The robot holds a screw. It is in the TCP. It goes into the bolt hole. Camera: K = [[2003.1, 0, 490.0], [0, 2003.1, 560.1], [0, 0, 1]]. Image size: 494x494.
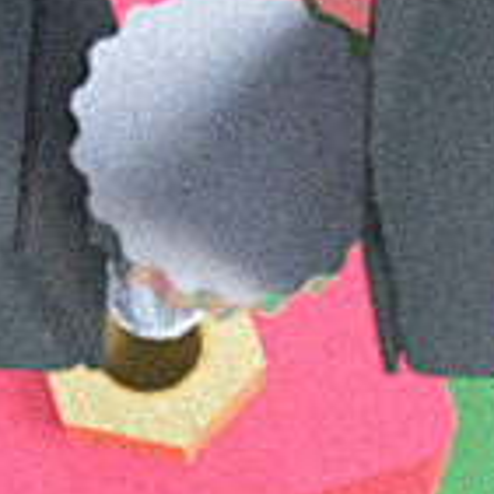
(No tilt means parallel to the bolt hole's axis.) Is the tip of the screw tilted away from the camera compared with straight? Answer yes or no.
yes

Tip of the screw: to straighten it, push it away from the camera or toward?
Toward

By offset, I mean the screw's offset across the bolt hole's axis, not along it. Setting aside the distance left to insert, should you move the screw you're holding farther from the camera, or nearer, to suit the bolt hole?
Farther

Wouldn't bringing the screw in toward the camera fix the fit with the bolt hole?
No

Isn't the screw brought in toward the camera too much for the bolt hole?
Yes

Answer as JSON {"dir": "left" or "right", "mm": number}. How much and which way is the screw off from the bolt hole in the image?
{"dir": "right", "mm": 1.1}

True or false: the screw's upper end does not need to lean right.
true

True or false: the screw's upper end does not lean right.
false
